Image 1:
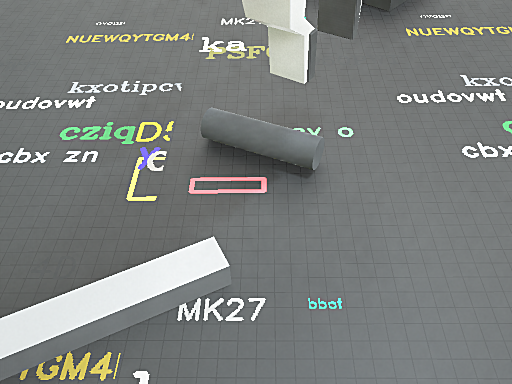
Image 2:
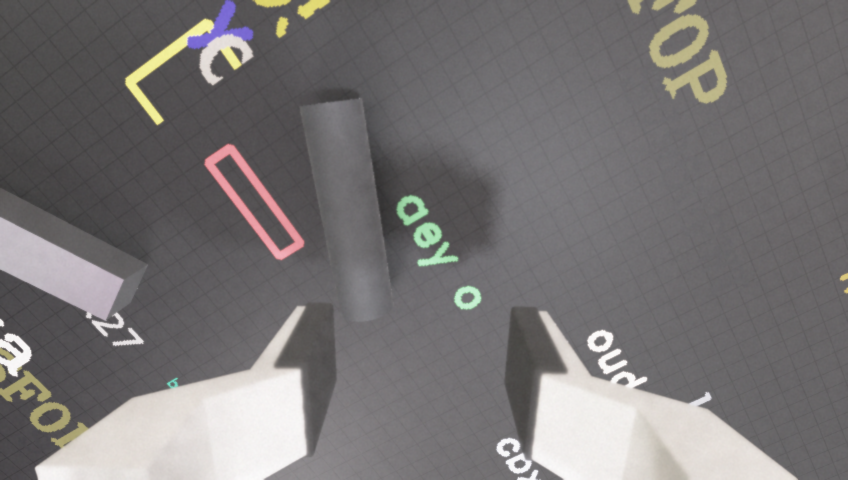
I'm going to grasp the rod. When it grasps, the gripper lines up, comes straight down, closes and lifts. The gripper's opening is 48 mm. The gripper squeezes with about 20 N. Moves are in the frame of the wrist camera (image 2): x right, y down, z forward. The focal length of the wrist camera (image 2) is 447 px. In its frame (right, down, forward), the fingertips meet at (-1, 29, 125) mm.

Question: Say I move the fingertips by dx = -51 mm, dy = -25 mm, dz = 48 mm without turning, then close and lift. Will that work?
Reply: No.
